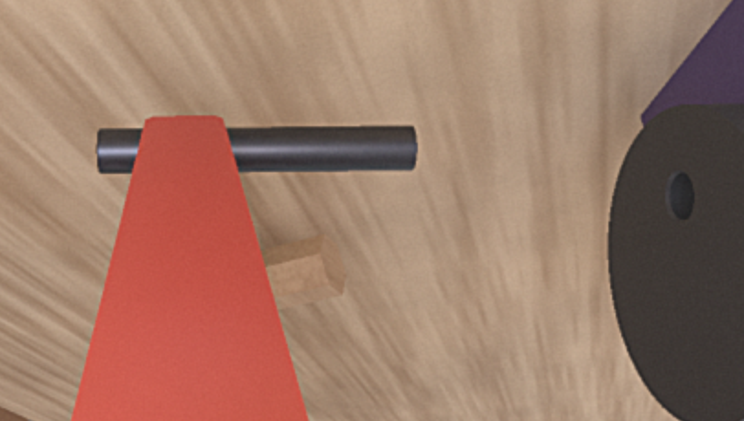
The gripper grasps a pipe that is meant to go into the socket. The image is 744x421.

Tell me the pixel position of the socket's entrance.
[679, 196]

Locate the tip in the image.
[411, 148]

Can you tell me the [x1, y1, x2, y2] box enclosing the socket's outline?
[666, 173, 692, 220]

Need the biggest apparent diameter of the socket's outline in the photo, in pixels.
47

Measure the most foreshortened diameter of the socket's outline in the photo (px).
26

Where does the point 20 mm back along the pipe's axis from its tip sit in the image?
[281, 149]

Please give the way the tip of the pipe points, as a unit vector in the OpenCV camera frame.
[1.00, -0.01, -0.02]

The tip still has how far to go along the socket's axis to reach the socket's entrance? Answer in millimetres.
41.4 mm

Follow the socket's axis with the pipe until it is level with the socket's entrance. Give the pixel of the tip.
[683, 143]

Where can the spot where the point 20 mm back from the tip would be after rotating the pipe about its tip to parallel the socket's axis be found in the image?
[281, 150]

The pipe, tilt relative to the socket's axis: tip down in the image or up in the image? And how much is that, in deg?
0°

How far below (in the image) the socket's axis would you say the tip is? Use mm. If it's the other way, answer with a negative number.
-8.2

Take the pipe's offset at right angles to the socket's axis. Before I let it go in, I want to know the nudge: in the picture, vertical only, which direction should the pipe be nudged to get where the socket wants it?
Down

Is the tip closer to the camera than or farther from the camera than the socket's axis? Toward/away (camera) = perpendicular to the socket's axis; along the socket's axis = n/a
closer

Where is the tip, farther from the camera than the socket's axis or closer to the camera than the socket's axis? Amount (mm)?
1.5 mm closer
